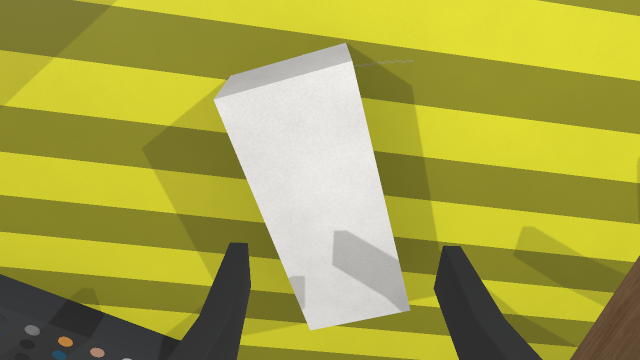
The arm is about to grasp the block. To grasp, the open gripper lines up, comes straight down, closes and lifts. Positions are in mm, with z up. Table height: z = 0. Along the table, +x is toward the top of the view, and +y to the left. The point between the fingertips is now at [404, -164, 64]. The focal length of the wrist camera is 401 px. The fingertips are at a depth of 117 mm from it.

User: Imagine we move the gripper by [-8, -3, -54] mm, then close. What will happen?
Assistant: A finger hits the block on the way in.

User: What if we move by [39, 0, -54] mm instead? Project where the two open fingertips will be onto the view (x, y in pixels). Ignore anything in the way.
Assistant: [261, 82] and [413, 85]

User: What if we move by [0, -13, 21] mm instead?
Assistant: [290, 323] and [513, 325]
